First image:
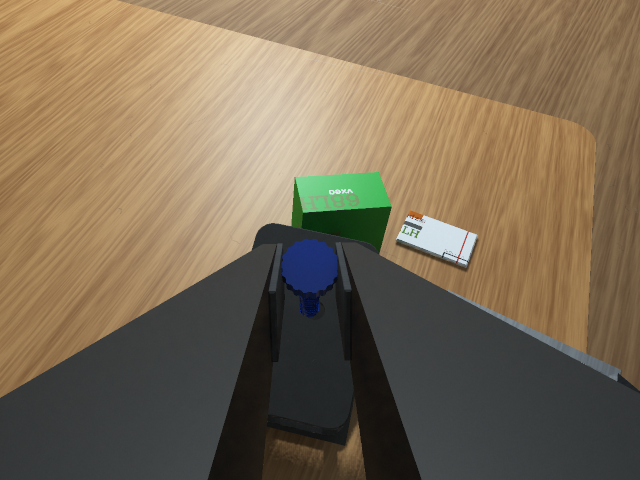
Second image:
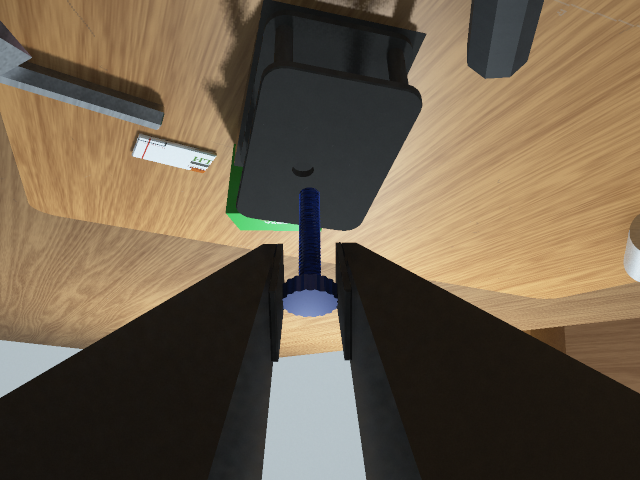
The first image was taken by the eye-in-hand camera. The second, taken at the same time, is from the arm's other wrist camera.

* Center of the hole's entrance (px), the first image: (314, 310)
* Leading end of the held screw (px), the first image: (309, 308)
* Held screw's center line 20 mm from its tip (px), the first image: (309, 286)
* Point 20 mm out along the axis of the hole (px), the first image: (315, 290)
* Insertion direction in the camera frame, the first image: [0.00, 0.39, 0.92]
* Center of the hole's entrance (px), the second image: (303, 169)
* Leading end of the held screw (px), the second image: (309, 193)
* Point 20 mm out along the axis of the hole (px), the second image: (302, 222)
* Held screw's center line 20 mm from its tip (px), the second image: (309, 251)
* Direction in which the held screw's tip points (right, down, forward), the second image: [0.00, -0.83, 0.56]
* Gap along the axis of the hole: 12.0 mm
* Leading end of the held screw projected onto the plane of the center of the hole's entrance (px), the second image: (309, 162)
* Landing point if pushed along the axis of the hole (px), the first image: (309, 319)
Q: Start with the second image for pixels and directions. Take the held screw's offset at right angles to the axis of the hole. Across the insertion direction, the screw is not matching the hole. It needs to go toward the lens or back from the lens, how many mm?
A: Back from the lens, 3.1 mm.
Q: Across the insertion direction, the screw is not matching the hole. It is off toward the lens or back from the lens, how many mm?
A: Toward the lens, 3.1 mm.
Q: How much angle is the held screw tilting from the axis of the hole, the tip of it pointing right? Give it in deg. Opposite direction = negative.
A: 0
